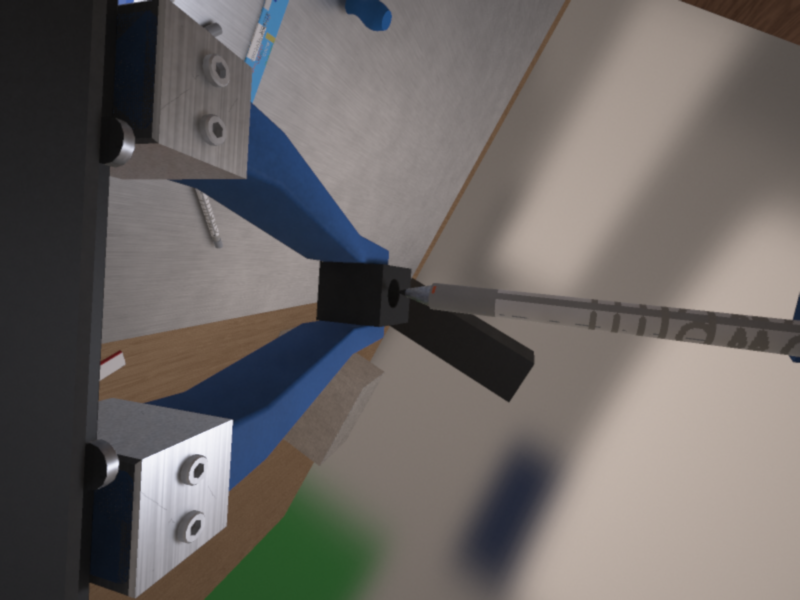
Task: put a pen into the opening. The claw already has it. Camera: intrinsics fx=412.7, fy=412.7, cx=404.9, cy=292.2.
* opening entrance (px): (394, 293)
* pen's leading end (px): (398, 291)
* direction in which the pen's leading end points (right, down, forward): [-0.92, -0.11, 0.38]
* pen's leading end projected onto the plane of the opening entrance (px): (389, 291)

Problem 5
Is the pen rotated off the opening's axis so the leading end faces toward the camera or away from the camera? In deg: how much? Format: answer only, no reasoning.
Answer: 0°

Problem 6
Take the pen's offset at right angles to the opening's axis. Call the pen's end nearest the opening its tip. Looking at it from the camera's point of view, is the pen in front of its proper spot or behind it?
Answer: front

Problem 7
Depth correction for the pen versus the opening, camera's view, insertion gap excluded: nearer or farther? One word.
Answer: farther

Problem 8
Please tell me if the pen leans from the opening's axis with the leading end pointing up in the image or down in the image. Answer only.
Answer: up

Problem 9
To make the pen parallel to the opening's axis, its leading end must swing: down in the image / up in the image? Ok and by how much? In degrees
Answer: down, 2°
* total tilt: 2°
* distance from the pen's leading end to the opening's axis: 0.35 cm
